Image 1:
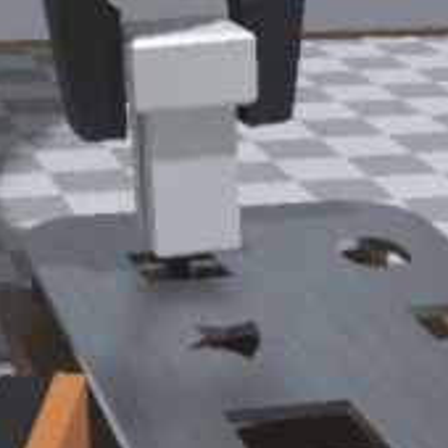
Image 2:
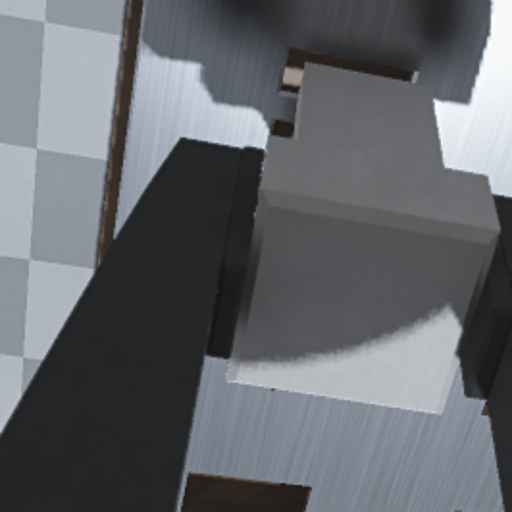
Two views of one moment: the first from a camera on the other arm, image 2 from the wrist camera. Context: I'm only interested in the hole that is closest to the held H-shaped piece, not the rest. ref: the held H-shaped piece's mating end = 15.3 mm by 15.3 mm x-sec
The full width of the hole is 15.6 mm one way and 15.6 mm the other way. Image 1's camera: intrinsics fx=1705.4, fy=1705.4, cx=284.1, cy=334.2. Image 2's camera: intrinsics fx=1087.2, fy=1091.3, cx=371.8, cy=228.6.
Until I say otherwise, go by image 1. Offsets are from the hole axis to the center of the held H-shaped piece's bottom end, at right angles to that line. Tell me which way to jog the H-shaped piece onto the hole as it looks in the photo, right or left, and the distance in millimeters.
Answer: Left, 1.5 millimeters
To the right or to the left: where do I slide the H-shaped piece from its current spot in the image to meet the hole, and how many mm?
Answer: To the left, 1.5 mm
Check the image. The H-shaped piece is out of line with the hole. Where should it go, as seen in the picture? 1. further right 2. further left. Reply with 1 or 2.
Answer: 2
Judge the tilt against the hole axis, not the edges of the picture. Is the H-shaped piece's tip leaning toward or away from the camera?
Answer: It's leaning toward the camera.
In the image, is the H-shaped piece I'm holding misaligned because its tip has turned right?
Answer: Yes
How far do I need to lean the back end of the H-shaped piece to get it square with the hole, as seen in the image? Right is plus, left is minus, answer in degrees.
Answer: 3°
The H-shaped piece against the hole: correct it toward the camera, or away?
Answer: toward the camera
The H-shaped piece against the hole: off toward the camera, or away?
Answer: away
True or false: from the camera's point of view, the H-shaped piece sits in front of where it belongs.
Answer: False
